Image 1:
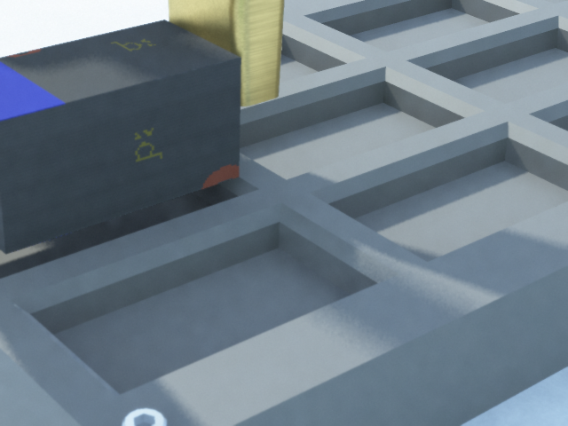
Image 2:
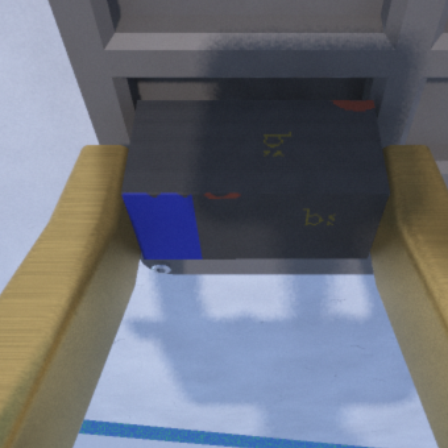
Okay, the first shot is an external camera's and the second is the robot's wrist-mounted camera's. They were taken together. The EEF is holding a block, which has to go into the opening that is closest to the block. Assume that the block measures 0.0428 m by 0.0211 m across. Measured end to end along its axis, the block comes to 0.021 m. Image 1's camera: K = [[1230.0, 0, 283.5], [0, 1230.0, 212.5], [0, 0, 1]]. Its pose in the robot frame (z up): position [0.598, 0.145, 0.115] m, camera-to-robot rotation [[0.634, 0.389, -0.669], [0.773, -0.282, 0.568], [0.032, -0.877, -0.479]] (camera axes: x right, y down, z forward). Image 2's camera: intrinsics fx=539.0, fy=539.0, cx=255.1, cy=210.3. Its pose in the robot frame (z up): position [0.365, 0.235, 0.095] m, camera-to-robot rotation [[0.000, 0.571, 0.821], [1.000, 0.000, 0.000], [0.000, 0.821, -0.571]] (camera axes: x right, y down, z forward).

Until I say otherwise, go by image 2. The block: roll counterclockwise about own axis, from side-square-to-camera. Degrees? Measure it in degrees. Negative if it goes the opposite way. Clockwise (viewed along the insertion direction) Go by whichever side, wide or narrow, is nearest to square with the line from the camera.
0

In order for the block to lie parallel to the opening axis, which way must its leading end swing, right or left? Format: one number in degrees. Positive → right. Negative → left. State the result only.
0

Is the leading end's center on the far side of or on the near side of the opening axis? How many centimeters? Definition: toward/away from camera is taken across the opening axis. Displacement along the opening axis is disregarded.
0.1 cm to the far side

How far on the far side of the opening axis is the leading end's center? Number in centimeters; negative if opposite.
0.1

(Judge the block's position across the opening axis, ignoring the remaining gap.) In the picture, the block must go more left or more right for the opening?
More left
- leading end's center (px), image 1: [93, 188]
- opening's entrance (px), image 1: [87, 198]
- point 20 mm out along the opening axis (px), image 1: [81, 83]
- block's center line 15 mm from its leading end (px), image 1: [89, 102]
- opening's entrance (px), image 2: [250, 130]
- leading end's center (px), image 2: [255, 139]
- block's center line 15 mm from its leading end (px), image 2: [255, 200]
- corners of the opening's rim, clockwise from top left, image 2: [125, 85], [375, 85], [355, 168], [146, 168]
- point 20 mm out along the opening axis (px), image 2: [249, 213]
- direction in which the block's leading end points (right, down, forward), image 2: [0.00, -0.82, 0.57]
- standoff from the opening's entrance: 0.2 cm
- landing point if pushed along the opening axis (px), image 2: [255, 132]
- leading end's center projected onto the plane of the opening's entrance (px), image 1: [94, 198]

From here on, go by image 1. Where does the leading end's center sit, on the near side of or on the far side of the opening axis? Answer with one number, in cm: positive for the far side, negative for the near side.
0.0

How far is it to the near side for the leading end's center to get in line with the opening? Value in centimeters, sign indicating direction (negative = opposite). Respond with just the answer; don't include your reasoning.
0.0
